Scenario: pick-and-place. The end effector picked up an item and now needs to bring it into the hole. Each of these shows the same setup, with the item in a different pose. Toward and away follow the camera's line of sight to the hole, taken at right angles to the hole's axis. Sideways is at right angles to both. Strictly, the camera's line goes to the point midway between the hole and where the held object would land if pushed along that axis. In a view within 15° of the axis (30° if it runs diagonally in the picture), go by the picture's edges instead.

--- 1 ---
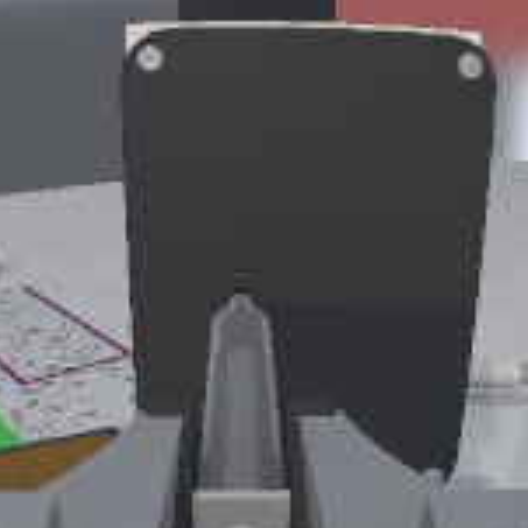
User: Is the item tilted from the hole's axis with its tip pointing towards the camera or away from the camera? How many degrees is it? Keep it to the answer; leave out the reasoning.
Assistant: 0 degrees
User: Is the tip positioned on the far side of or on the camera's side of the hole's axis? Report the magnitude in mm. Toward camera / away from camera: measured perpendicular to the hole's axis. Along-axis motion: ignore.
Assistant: Far side, 0.1 mm
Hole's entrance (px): [241, 302]

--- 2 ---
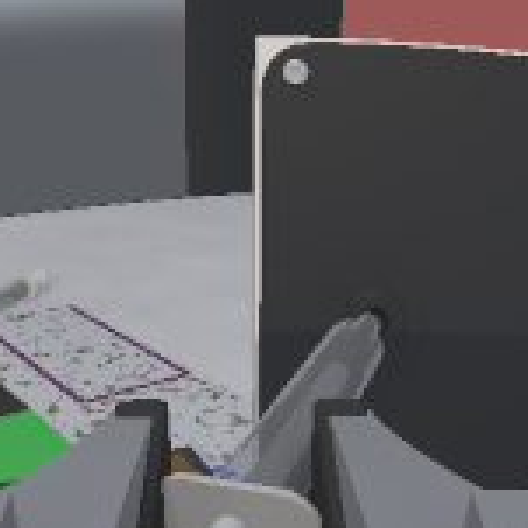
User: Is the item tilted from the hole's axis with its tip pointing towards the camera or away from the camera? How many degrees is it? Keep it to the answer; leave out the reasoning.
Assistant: Away, 10 degrees
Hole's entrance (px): [375, 320]
